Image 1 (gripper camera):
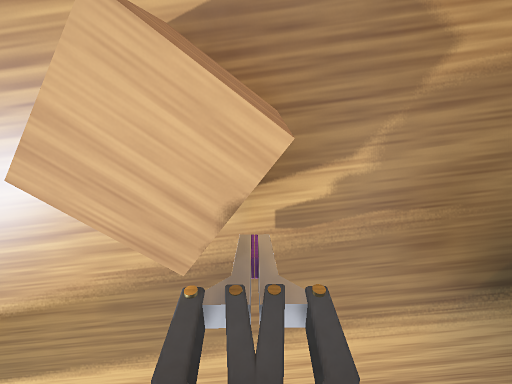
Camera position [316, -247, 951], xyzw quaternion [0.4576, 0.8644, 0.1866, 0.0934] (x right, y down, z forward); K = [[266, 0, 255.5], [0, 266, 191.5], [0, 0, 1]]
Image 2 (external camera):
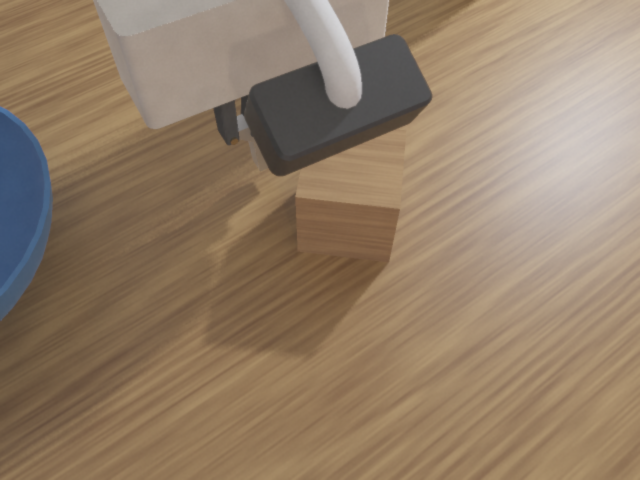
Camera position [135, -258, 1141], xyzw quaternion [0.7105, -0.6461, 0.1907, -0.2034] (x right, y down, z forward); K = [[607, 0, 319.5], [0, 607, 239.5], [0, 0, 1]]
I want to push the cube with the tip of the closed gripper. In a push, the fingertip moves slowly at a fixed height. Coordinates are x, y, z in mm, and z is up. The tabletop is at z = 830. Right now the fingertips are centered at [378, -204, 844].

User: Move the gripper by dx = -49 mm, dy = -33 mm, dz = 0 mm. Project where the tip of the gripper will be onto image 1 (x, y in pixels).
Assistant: [254, 118]

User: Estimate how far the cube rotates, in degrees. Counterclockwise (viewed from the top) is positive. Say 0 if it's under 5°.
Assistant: 17

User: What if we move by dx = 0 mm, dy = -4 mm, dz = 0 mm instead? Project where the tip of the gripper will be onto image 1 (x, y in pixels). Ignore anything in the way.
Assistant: [247, 240]

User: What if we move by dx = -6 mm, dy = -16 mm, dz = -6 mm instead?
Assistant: [233, 212]

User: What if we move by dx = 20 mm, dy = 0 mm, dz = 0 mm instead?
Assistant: [232, 270]
